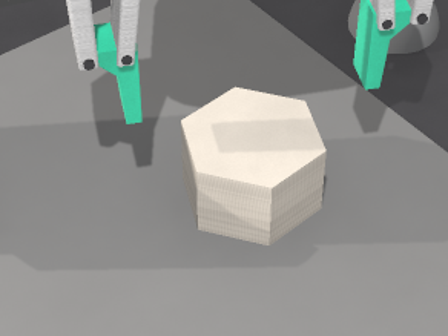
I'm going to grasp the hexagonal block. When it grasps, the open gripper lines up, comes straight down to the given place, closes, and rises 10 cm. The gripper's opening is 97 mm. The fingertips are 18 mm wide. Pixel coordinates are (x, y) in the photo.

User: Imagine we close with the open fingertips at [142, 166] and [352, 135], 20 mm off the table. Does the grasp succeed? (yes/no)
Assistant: yes
